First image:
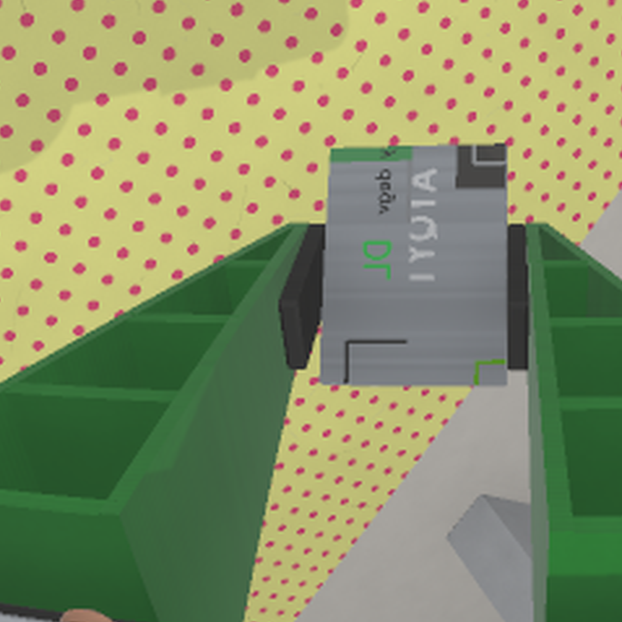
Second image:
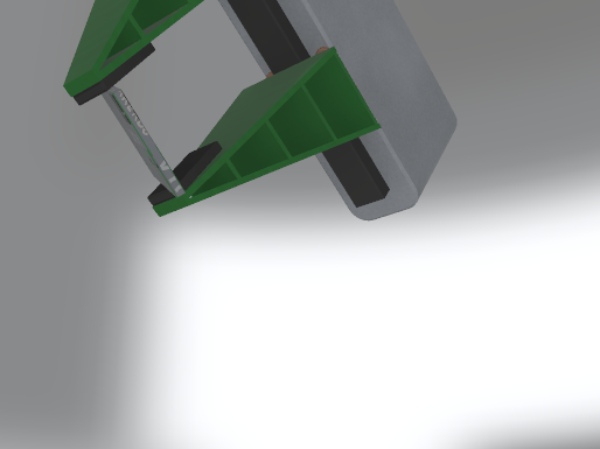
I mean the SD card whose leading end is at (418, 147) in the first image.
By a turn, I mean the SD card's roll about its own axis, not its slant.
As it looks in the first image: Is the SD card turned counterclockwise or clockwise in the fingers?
Counterclockwise
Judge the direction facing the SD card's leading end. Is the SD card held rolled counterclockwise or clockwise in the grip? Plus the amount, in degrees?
3.2° clockwise
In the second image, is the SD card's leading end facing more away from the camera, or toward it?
Toward
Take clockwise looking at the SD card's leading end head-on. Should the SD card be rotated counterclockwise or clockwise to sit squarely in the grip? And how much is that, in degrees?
3.2° counterclockwise
